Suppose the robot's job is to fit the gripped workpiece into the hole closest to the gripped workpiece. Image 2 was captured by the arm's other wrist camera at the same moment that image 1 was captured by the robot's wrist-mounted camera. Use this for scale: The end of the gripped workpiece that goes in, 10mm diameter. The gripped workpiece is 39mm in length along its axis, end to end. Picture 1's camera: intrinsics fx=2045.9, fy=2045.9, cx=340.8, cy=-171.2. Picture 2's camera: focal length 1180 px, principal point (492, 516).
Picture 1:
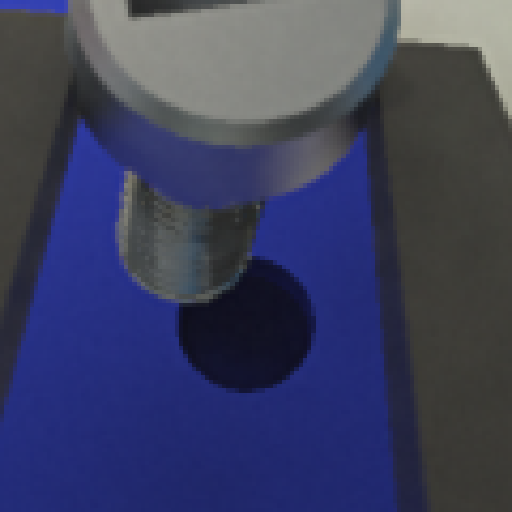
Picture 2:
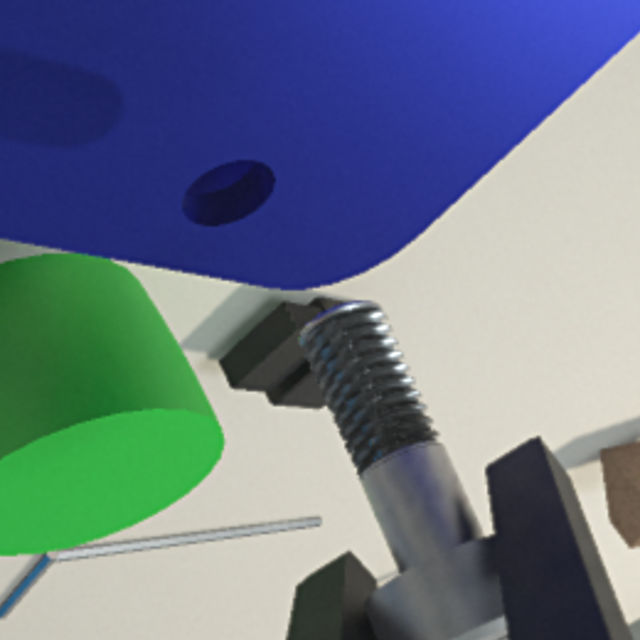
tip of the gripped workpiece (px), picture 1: (184, 239)
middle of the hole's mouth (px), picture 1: (246, 322)
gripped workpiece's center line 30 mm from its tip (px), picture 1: (224, 52)
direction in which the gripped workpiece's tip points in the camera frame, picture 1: [-0.14, 0.54, 0.83]
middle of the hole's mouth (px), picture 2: (229, 194)
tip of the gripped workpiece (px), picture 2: (340, 323)
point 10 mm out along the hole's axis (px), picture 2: (263, 263)
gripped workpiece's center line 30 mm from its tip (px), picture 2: (450, 572)
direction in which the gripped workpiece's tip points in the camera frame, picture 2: [-0.41, -0.89, 0.21]
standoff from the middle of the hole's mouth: 22.2 mm
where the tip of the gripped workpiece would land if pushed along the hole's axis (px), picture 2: (259, 163)
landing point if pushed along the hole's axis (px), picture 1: (179, 333)

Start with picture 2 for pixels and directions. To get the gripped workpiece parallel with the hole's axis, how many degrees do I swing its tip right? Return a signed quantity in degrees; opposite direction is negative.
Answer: -3

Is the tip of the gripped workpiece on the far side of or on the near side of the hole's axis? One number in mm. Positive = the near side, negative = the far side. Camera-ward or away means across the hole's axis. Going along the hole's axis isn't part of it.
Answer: 2.9

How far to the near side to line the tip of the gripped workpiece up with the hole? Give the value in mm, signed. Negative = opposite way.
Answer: -2.9

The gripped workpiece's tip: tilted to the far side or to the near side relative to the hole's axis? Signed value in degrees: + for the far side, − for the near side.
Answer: -3

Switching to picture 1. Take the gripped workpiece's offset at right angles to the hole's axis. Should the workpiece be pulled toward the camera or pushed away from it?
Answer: pushed

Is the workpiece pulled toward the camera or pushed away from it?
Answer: pulled

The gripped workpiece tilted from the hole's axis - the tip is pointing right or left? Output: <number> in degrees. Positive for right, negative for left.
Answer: -3

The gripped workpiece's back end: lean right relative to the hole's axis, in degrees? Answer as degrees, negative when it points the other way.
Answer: 3
